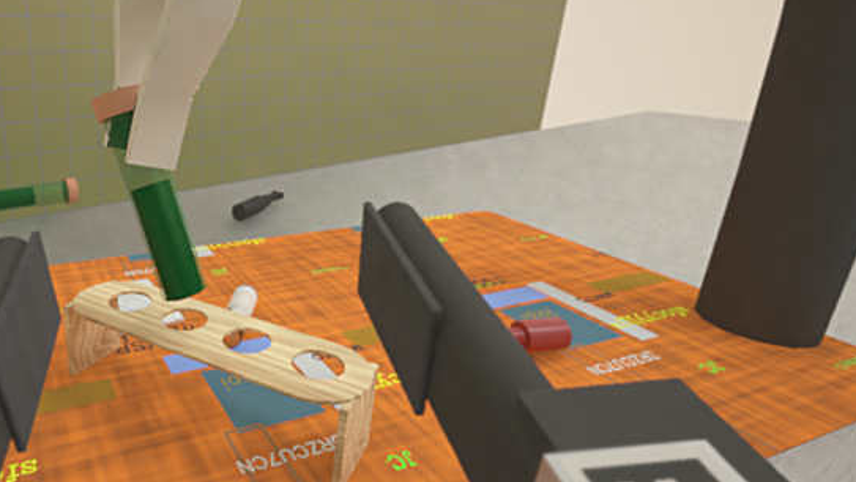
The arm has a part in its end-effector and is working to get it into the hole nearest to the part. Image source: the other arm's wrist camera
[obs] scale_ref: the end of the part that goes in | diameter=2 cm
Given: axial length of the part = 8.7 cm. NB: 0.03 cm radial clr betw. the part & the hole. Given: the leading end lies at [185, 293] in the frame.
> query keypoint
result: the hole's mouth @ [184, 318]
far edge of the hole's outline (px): [184, 308]
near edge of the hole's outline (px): [184, 330]
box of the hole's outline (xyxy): [161, 308, 207, 330]
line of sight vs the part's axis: 76.8°
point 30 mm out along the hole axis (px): [184, 255]
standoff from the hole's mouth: 14.1 mm
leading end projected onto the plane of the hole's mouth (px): [185, 323]
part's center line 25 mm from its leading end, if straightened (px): [185, 238]
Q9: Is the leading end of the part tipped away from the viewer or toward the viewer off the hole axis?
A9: toward
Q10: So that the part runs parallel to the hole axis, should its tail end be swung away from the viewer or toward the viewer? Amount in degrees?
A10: 12.5° toward
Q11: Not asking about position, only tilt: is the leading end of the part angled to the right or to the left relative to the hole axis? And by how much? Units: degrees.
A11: 17.7° right
